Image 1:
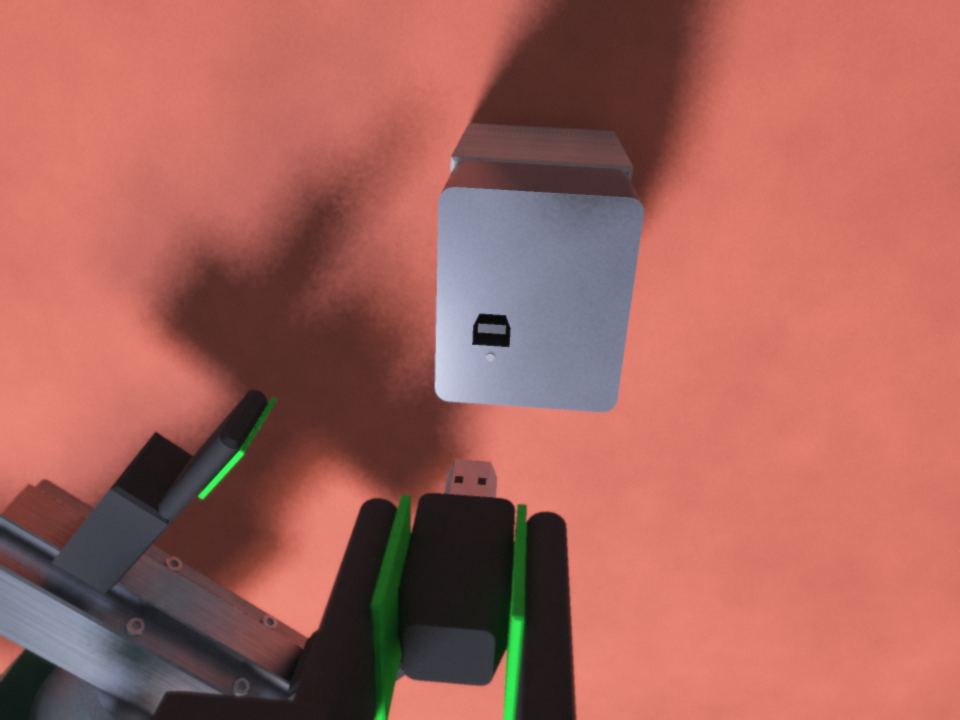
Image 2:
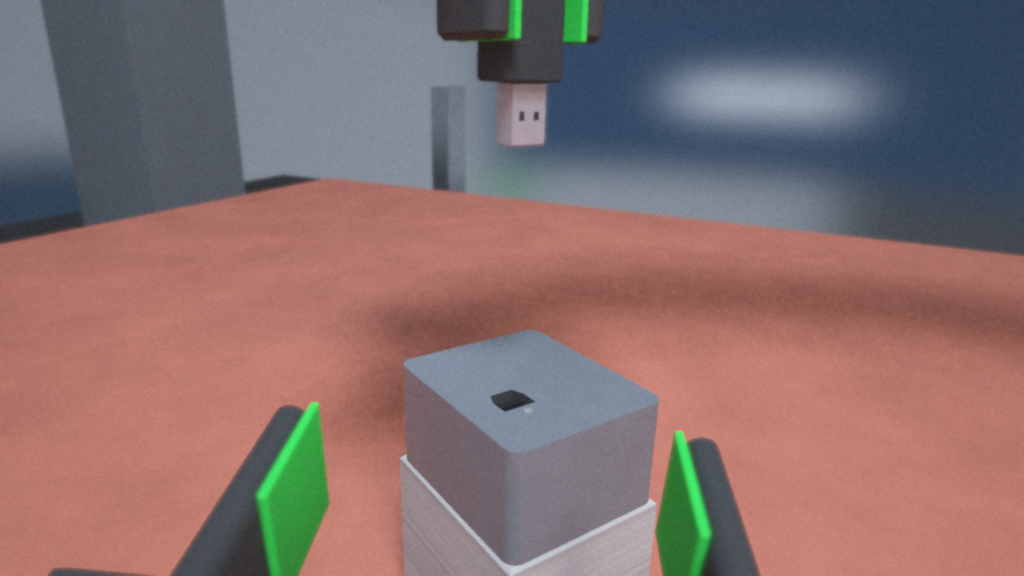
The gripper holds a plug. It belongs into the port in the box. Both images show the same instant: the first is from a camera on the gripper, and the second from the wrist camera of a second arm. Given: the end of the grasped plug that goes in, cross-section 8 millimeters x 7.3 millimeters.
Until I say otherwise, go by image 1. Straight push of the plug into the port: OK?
Yes. It's lined up and straight, so guide it straight in.
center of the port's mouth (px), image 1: (491, 330)
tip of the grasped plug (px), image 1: (472, 478)
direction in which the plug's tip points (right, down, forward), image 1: [0.07, -0.44, 0.89]
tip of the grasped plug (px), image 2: (517, 143)
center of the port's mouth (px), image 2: (510, 399)
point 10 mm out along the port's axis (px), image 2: (511, 360)
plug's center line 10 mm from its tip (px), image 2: (518, 92)
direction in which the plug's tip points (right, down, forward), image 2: [-0.02, 0.94, 0.33]
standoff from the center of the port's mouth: 58.6 mm
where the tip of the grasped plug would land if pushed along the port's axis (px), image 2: (511, 399)
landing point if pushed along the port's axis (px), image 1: (492, 330)
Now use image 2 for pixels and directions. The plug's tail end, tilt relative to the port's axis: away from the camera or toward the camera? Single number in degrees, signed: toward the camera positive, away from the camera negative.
0
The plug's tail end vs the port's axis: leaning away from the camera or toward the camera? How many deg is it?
0°
